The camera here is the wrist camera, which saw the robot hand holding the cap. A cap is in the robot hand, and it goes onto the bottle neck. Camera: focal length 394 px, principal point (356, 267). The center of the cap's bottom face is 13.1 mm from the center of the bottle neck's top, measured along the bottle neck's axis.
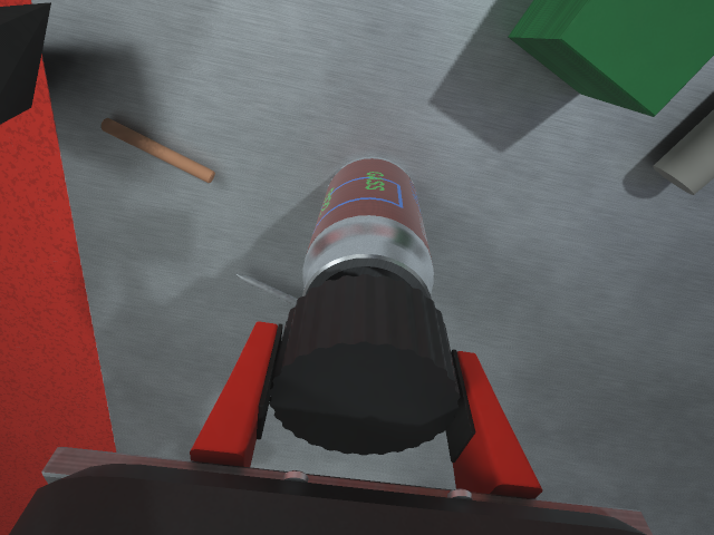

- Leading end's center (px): (365, 336)
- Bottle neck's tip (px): (366, 312)
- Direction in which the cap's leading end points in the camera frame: [0.03, -0.60, 0.80]
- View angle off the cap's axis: 47 degrees
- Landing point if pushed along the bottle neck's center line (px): (366, 313)
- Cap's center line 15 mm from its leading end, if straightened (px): (363, 369)

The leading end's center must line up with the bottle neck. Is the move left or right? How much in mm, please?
0 mm

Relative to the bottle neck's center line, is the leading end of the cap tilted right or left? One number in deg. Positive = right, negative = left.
-1

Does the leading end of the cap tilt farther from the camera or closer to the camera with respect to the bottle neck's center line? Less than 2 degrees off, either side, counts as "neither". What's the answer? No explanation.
Closer

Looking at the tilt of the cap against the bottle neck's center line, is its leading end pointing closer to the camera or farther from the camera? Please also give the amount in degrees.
6 degrees closer
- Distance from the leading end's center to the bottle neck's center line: 0 mm
